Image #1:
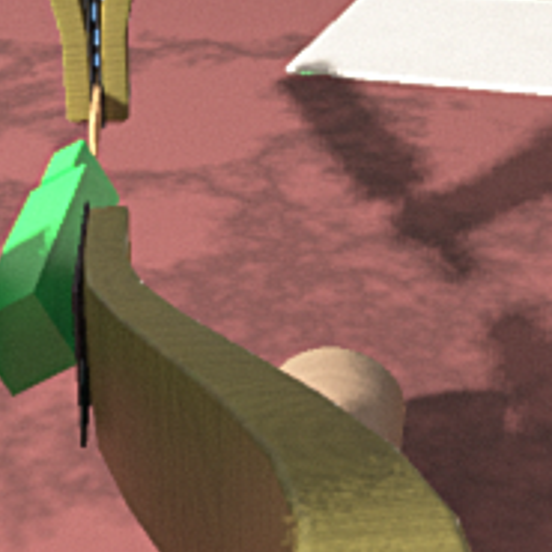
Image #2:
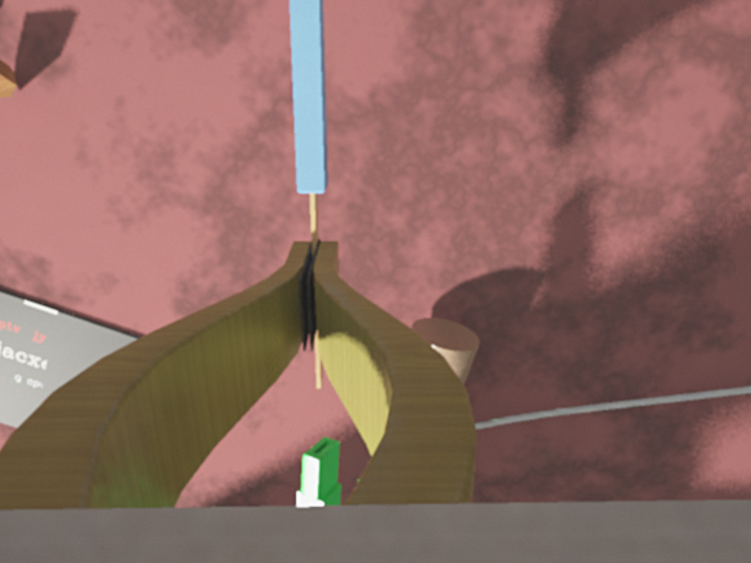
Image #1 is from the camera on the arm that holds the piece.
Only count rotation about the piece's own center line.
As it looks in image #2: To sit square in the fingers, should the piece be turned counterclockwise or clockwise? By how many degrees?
28° counterclockwise
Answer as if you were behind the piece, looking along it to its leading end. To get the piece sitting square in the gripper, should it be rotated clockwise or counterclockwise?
Clockwise
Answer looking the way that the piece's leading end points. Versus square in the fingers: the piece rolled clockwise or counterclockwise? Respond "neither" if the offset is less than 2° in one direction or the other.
Counterclockwise
